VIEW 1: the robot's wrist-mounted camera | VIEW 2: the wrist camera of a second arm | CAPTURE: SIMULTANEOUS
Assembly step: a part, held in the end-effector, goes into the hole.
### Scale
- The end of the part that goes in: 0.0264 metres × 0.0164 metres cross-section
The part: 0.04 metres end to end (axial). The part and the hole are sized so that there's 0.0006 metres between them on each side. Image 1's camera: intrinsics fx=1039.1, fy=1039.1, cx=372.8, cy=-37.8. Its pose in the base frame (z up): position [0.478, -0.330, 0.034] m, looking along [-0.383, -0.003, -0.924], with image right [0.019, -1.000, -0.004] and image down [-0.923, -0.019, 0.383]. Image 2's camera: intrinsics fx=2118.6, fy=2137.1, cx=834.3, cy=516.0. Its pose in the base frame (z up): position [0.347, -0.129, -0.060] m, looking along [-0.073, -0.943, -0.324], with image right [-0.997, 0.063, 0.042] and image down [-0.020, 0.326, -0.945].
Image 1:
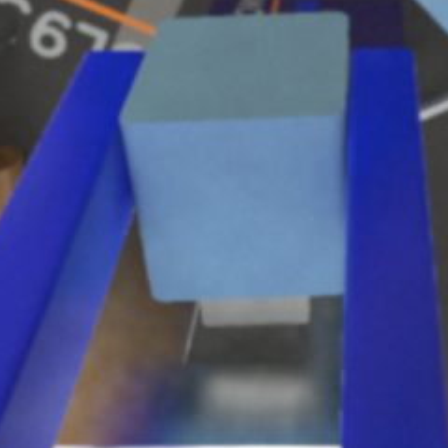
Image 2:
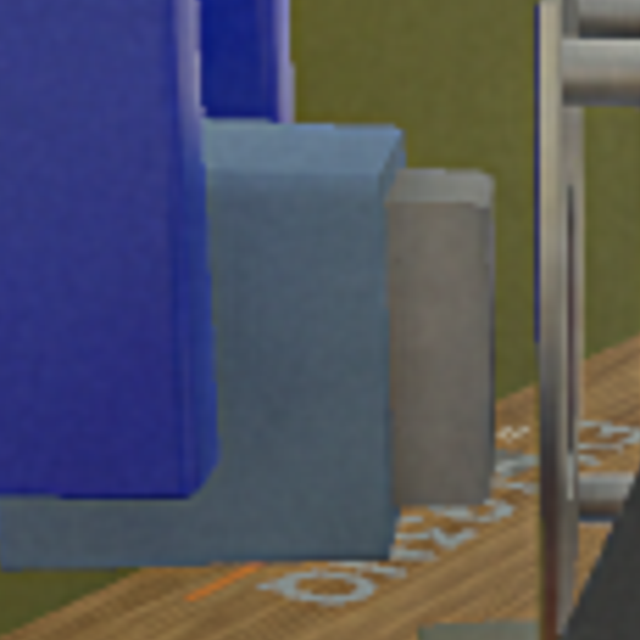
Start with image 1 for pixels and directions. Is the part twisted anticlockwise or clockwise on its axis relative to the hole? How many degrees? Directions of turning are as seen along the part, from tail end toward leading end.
0.8° anticlockwise
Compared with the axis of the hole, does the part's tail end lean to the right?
No
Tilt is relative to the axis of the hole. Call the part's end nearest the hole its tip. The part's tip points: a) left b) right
b
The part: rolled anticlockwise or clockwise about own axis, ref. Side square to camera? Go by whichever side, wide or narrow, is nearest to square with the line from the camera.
Clockwise
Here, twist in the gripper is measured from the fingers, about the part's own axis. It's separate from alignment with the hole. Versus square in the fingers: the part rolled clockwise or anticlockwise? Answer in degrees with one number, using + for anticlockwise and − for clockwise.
0.0
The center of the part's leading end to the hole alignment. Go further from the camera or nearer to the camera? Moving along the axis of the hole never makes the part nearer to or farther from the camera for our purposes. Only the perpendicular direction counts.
Nearer
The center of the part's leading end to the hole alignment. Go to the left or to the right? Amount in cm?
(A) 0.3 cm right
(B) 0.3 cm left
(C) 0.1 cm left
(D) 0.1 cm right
B
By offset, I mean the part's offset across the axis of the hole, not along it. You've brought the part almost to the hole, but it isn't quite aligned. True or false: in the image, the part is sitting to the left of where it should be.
False
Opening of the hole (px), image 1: (249, 302)
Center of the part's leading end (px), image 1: (264, 272)
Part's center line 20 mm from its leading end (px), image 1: (254, 170)
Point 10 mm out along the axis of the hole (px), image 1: (246, 254)
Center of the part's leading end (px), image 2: (492, 336)
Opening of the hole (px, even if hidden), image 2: (550, 329)
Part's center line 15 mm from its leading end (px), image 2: (319, 334)
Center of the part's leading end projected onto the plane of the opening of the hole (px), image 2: (551, 337)
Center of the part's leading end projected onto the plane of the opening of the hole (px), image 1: (265, 297)
